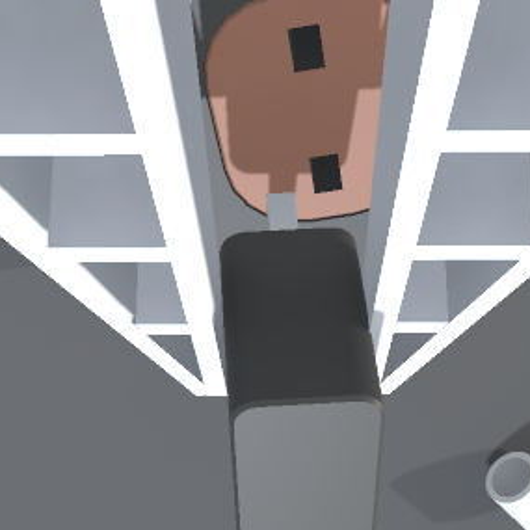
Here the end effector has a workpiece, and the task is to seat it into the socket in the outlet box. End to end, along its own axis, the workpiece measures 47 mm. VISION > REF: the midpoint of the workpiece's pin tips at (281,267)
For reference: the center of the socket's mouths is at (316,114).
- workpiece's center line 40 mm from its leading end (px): (302,464)
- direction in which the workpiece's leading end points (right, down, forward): [-0.07, -0.78, 0.62]
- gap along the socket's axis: 17.7 mm
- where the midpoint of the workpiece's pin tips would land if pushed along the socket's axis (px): (277,196)
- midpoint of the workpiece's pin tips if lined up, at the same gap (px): (323,184)
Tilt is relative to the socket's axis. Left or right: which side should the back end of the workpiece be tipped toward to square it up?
Left
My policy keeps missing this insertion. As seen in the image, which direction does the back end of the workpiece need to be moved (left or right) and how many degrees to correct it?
Left, 2 degrees
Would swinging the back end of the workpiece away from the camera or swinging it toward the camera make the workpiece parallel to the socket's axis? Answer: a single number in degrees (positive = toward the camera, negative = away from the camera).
0
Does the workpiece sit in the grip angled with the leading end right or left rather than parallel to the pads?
left
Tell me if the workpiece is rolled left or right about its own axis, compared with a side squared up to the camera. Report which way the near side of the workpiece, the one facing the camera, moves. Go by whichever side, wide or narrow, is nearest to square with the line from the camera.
right
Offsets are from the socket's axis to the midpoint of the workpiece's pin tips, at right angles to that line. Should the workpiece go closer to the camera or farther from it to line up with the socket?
Closer
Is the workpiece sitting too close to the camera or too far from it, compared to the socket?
Too far
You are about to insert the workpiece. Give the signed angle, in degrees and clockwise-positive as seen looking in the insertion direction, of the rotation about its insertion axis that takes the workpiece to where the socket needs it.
-9°
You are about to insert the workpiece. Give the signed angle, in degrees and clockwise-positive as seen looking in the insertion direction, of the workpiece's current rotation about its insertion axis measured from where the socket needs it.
+9°
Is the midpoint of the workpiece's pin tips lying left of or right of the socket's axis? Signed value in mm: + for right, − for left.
-7.2
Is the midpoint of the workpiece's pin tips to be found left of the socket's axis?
yes
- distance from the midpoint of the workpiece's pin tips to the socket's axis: 16.3 mm
